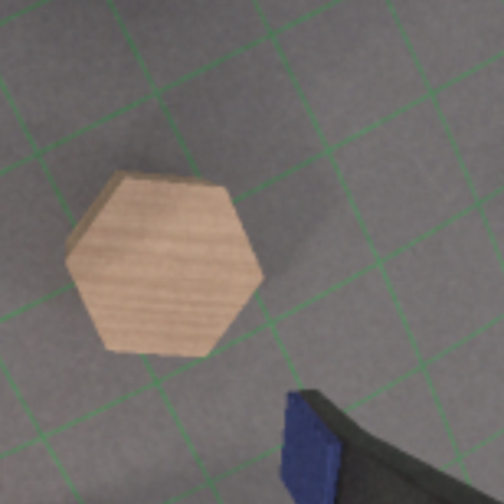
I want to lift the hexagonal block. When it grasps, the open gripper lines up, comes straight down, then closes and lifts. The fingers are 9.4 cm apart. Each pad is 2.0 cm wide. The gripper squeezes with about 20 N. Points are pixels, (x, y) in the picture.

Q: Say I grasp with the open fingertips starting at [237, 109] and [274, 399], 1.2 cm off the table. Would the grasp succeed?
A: No
